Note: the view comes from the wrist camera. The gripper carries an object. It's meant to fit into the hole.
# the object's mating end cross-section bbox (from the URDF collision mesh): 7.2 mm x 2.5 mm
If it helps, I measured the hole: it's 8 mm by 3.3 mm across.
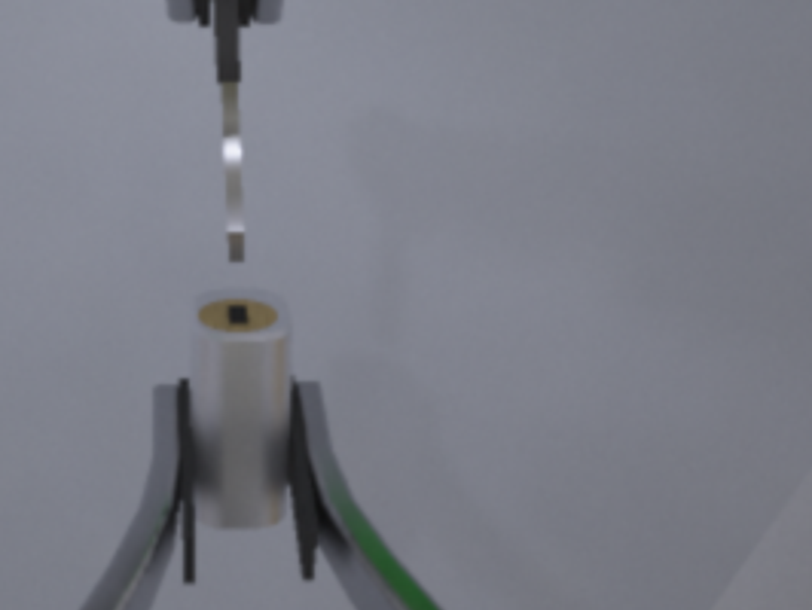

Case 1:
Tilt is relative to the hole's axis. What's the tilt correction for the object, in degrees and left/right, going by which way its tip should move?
2.9° left
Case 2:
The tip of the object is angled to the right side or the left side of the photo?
It is angled to the right side.
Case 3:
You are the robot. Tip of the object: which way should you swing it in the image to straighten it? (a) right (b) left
b
